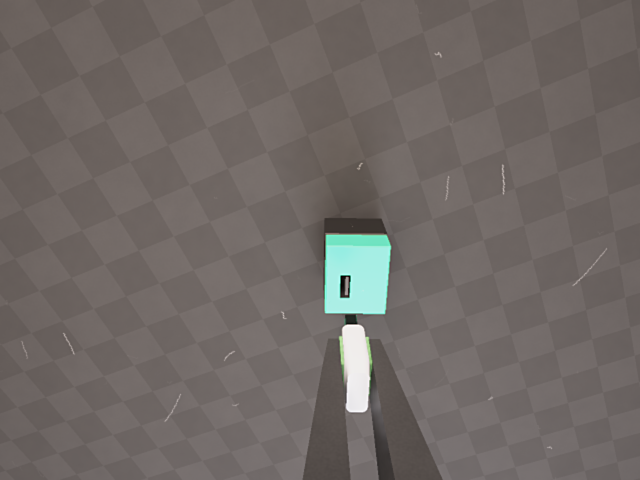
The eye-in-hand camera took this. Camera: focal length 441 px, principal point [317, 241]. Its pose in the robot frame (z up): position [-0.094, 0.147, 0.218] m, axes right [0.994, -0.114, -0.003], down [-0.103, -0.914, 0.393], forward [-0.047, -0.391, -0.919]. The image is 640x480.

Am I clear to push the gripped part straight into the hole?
Yes. It's lined up and straight, so slide it straight in.
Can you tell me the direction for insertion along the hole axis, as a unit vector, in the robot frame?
[0.00, 0.00, -1.00]
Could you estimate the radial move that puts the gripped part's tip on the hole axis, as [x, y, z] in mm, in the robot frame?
[-0.1, -0.3, 0.0]
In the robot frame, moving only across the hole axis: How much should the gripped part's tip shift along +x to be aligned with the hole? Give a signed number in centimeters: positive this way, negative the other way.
-0.01
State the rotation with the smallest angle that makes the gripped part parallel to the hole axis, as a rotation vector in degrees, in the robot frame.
[0, 0, 0]
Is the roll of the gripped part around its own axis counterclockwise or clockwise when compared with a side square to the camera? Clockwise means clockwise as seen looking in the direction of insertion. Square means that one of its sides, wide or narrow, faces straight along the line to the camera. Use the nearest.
clockwise
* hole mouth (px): [345, 286]
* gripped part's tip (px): [350, 327]
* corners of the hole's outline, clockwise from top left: [340, 274], [351, 274], [349, 298], [339, 298]
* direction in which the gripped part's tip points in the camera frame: [0.00, -0.39, 0.92]
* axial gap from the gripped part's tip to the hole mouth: 3.36 cm
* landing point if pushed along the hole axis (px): [345, 286]
